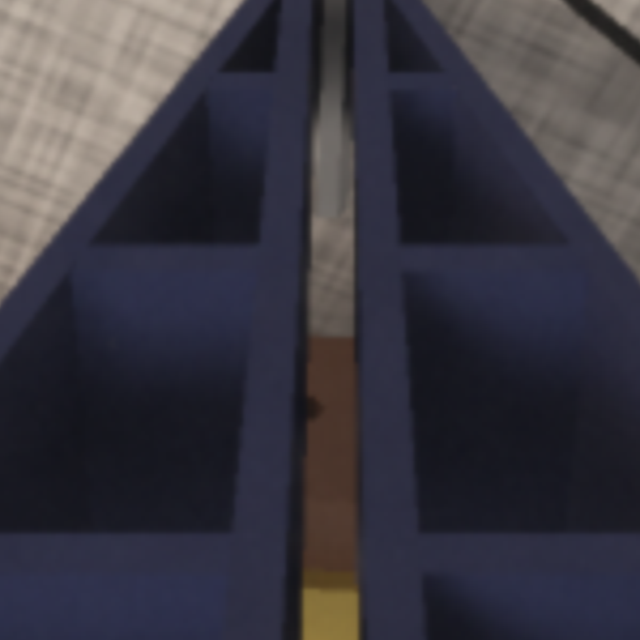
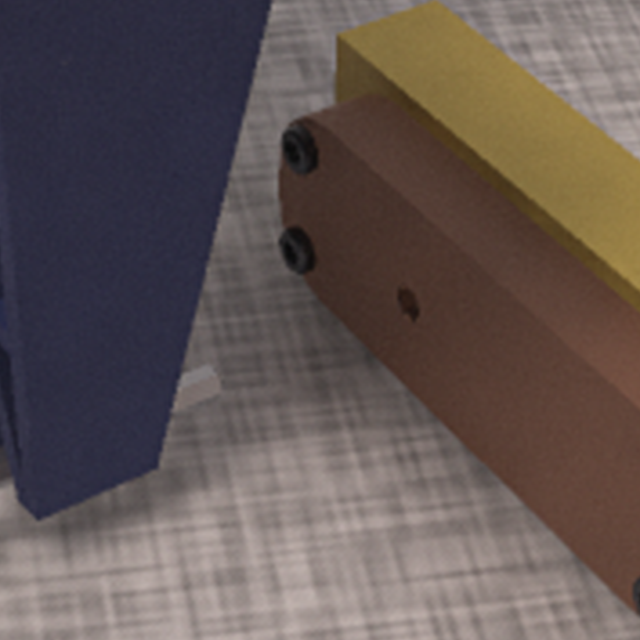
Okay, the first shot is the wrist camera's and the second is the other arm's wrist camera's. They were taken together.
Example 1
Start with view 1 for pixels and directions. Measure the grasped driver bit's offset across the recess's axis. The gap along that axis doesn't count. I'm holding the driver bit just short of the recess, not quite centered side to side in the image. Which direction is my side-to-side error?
Rightward.
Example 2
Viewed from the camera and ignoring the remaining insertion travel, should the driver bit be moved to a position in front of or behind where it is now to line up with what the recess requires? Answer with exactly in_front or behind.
in_front
